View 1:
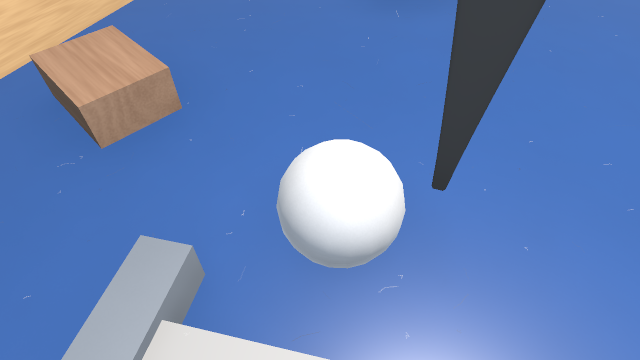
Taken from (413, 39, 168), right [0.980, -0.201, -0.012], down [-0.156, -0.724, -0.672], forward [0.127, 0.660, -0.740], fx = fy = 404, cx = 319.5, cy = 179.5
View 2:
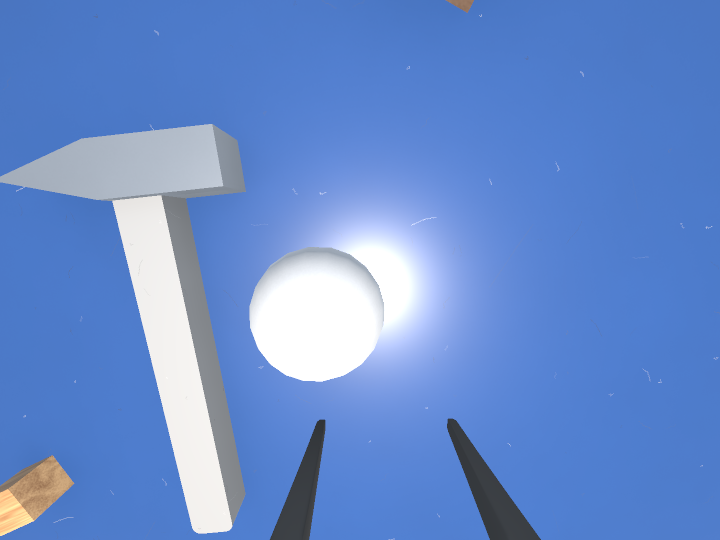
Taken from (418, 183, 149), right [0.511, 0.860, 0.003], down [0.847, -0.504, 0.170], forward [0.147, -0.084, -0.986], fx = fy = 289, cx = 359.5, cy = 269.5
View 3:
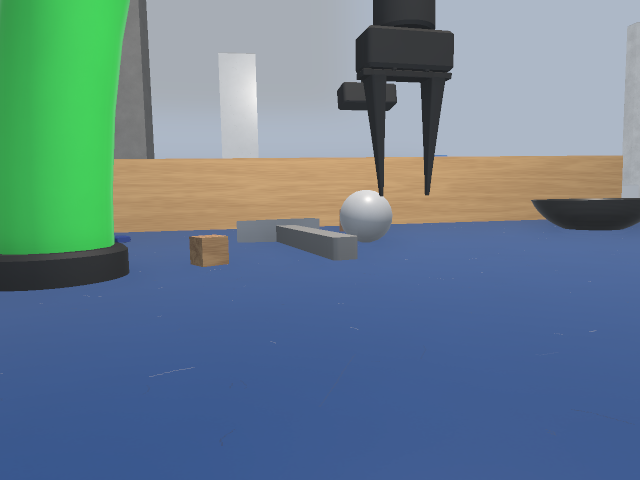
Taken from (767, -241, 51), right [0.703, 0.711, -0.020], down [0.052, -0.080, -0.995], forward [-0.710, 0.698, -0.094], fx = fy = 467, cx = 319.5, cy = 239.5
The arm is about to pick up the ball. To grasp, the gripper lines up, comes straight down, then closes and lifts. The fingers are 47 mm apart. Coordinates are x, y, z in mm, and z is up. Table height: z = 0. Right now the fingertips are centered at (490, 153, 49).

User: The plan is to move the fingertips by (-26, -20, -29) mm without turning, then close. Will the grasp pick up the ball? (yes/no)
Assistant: no
